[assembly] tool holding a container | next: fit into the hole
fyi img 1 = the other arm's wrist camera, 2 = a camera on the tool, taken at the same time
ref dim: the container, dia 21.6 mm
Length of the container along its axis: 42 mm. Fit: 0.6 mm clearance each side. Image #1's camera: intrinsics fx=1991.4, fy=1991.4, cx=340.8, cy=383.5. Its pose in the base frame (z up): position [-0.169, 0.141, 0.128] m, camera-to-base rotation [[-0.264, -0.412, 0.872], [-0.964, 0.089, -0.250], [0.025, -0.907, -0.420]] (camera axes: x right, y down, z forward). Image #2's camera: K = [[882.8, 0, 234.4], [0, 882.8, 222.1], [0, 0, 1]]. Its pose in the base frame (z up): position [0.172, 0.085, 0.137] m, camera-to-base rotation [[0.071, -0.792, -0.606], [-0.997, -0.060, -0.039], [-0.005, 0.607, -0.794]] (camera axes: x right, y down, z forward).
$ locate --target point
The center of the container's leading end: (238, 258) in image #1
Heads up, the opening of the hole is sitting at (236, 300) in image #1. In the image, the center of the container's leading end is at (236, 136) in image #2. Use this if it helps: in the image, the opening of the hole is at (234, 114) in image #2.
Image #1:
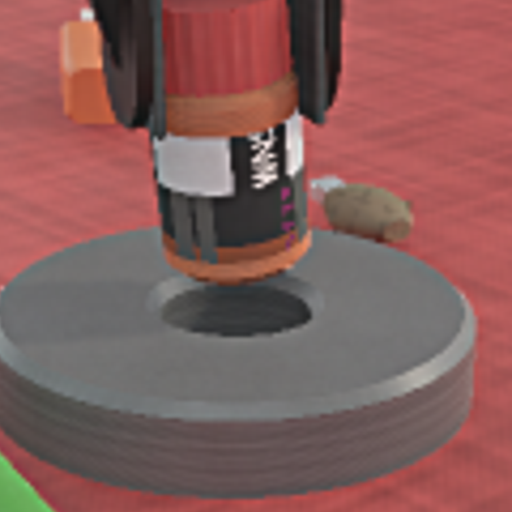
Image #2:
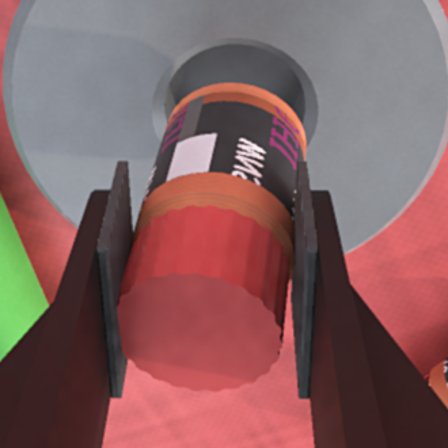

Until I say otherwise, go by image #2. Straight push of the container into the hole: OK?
No. Tilt the container's tail end 6.4° to the right and 2.8° toward the viewer, pivoting on its leading end. Then slide it straight in.
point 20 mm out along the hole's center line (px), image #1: (236, 173)
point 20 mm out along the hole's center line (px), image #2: (234, 186)
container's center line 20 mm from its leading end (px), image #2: (220, 219)
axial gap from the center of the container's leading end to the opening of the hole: 6.8 mm
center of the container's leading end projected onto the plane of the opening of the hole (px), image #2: (237, 114)
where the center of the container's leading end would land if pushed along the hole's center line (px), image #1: (238, 300)
